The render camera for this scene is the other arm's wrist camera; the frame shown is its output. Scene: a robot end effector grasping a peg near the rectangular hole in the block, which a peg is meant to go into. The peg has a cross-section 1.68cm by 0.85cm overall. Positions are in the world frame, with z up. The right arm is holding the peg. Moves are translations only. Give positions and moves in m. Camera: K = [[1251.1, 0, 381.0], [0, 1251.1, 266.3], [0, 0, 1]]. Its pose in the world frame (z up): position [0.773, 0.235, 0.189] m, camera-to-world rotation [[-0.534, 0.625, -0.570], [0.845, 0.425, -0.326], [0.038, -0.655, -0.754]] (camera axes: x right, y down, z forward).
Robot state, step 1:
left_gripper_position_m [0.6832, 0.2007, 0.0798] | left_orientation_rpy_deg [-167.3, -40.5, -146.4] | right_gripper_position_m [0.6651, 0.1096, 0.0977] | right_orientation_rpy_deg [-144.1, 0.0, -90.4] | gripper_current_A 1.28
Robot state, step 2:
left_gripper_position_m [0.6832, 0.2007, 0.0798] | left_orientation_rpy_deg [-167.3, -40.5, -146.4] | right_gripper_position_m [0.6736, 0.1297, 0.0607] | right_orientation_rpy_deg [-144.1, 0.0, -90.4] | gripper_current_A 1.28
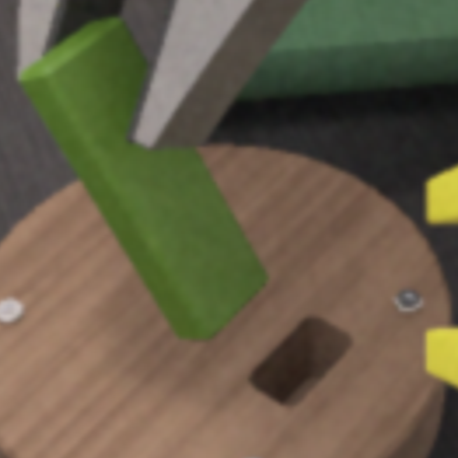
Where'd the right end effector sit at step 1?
[0.6651, 0.1096, 0.0977]

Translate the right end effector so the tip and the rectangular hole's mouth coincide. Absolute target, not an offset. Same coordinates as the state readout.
[0.6676, 0.1402, 0.0486]
